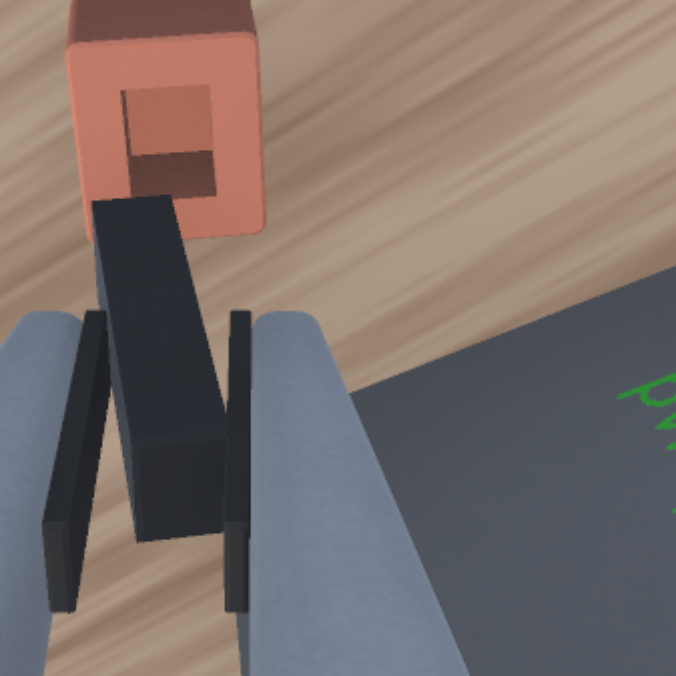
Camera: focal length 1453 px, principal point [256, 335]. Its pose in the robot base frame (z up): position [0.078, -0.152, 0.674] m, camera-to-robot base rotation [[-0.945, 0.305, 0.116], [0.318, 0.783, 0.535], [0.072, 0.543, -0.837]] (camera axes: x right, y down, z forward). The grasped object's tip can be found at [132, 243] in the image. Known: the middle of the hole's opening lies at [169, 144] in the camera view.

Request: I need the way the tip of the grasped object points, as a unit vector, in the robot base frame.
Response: [0.08, -0.09, -0.99]
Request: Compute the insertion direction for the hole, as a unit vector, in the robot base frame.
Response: [0.00, 0.00, -1.00]
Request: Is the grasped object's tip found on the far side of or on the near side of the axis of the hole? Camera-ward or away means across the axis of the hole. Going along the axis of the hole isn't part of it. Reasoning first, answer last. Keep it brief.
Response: Tip at [132, 243], hole at [169, 144]
Gap along the axis ≈ 2.0 mm
Pushed straight in, it lands at [132, 233]
Its miss has a component of 88.7 px to the far side
Scale that way ≈ 8.63 px/mm
Offset = 88.7 / 8.63 = 10.3 mm
Answer: far side
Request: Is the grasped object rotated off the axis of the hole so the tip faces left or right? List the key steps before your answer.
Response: Tip at [132, 243]
30 mm back along its center line: [169, 425]
If it were straight, that would be at [133, 411]
The difference has a component of 36.2 px right
At about 11.46 px/mm, that's 36.2 / 11.46 = 3.2 mm
Its tail end leans asin(3.2 / 30) = 6° that way, so its tip points left
Answer: left
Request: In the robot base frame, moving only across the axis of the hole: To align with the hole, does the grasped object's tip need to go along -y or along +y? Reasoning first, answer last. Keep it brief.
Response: Move right ≈ 4.1 mm, along [-0.94, 0.33, 0.00]
Move to the far side ≈ -10.3 mm, along [0.33, 0.94, 0.00]
y: 4.1 × 0.33 + -10.3 × 0.94 = -8.3 mm
Answer: -y
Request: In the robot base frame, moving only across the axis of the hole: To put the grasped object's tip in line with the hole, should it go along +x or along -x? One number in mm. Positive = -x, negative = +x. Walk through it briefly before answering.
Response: Move right ≈ 4.1 mm, along [-0.94, 0.33, 0.00]
Move to the far side ≈ -10.3 mm, along [0.33, 0.94, 0.00]
x: 4.1 × -0.94 + -10.3 × 0.33 = -7.3 mm
Answer: 7.3
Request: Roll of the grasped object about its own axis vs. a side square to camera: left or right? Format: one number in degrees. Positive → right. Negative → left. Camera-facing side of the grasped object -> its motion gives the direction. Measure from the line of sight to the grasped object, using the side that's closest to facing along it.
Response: 7
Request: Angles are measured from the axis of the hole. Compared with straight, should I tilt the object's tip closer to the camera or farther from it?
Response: Farther from the camera.
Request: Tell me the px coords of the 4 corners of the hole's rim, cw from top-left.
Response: [120, 90], [210, 83], [217, 196], [131, 202]
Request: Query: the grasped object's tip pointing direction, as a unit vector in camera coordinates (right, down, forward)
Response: [-0.18, -0.59, 0.79]
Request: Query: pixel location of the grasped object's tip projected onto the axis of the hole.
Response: [170, 153]
